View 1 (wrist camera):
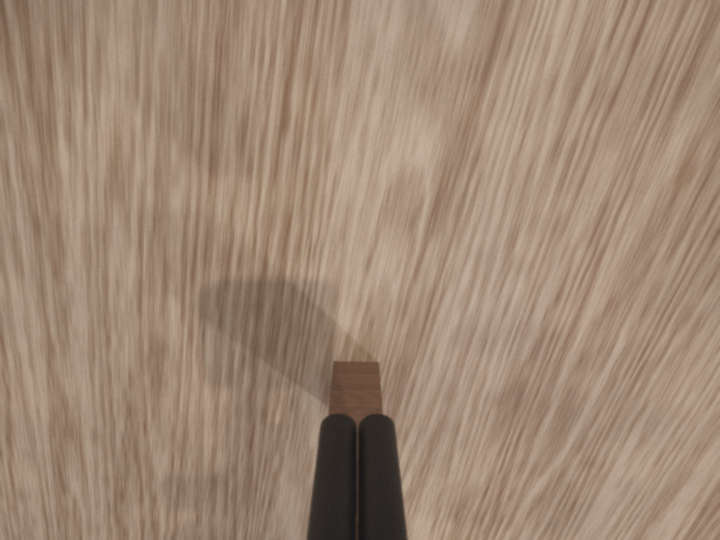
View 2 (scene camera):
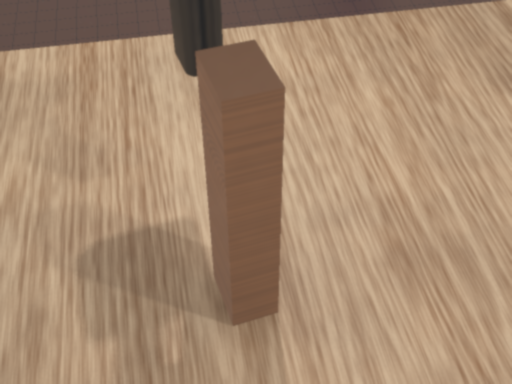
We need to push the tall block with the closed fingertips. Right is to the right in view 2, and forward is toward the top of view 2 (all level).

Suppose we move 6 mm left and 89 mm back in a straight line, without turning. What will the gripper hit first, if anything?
The tall block
